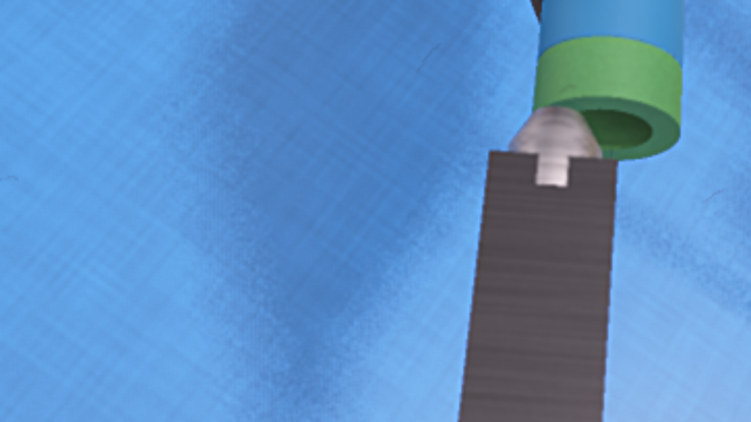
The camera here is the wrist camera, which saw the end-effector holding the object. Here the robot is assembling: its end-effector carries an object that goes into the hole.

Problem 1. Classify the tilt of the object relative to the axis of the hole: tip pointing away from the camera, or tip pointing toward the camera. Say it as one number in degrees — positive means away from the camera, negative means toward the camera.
0.0
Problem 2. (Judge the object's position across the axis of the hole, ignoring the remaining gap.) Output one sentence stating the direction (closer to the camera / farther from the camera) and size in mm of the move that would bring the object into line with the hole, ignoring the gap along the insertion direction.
Move it 7 mm farther from the camera.
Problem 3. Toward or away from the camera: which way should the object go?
Away from the camera
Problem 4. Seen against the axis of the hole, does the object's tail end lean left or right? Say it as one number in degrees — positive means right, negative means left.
0.0
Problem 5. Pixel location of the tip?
(557, 118)
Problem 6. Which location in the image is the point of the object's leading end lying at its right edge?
(585, 120)
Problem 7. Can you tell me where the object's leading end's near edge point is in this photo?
(558, 106)
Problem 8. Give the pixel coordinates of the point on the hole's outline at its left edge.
(558, 126)
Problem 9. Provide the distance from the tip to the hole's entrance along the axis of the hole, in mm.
2 mm
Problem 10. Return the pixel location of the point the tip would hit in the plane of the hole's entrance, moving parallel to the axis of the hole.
(559, 95)
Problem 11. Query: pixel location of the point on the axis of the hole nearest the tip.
(604, 152)
